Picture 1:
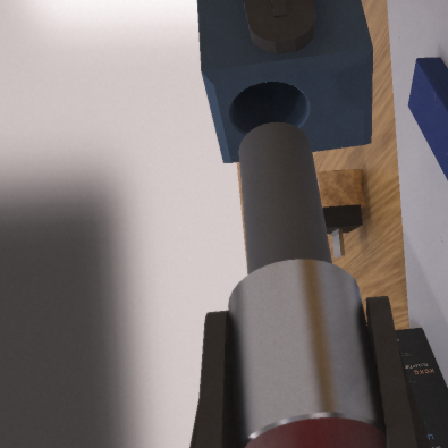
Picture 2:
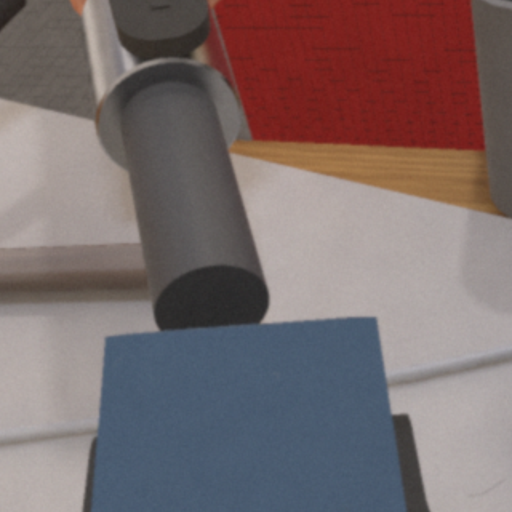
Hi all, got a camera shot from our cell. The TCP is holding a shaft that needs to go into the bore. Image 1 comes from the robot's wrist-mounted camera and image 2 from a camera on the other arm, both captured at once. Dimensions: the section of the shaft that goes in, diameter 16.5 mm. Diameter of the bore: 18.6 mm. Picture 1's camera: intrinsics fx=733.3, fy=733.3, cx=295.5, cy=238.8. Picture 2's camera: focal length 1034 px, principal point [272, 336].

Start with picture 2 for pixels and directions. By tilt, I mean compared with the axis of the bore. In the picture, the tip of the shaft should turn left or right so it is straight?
left
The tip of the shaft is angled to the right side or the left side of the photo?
It is angled to the right side.
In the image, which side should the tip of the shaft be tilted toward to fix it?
Left
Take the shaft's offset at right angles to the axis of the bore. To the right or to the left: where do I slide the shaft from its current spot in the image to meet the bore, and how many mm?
To the right, 1.8 mm
